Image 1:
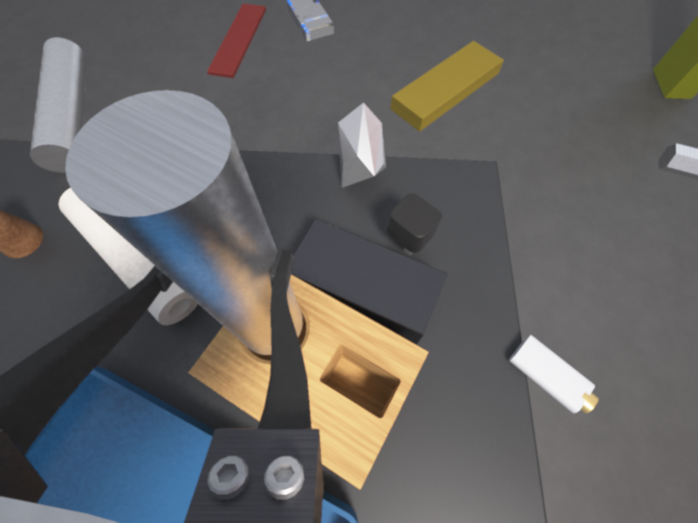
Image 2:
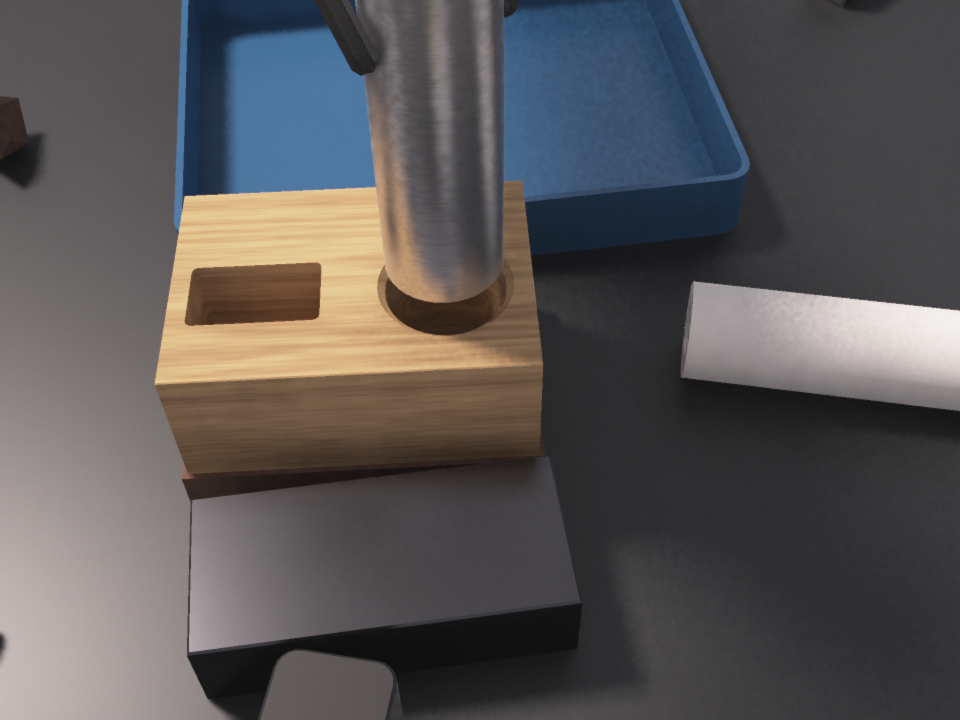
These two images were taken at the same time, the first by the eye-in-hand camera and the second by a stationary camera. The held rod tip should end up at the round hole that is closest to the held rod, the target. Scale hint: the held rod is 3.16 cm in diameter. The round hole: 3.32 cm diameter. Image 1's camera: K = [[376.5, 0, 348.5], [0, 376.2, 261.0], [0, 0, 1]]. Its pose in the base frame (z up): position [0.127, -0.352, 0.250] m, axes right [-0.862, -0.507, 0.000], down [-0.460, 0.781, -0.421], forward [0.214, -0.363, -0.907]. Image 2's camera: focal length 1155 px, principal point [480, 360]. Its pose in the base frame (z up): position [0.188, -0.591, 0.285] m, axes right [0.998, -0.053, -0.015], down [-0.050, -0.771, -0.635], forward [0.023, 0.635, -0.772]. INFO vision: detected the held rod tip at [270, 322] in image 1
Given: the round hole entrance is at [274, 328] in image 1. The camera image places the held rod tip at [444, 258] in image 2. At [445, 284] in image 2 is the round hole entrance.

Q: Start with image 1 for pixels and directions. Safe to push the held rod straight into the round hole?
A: Yes. It's lined up and straight, so slide it straight in.
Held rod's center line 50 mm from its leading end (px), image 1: [246, 287]
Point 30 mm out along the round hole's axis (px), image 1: [262, 310]
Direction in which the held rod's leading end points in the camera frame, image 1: [0.00, 0.42, 0.91]
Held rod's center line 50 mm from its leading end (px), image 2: [435, 106]
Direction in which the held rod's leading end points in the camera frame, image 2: [0.01, 0.64, 0.77]
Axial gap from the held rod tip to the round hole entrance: 10 mm
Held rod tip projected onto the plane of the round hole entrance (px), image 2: [445, 284]
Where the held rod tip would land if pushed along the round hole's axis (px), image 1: [274, 328]
